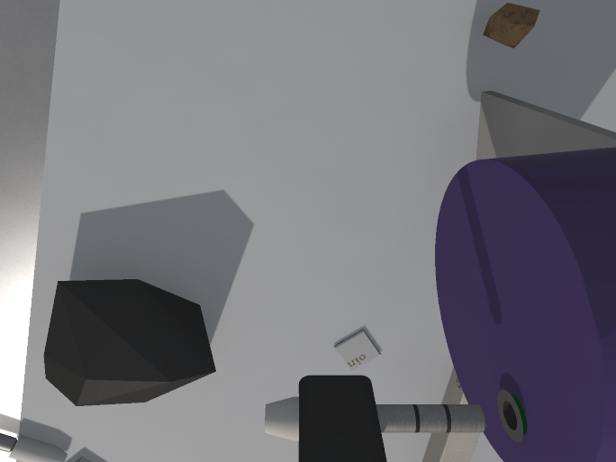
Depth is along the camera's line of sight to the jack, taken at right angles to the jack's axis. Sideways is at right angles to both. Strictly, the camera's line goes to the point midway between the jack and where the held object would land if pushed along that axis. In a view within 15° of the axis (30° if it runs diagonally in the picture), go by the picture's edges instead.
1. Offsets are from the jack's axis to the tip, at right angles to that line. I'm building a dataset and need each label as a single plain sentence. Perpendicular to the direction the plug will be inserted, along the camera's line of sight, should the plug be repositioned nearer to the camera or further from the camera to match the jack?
It should be repositioned further from the camera.

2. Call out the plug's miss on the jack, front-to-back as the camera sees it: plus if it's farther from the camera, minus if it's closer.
-3 mm

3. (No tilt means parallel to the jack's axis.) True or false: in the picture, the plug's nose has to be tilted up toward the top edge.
True

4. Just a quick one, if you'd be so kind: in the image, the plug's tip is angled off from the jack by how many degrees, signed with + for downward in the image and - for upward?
+7.1°

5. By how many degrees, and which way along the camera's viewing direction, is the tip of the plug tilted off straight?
1.7° toward the camera
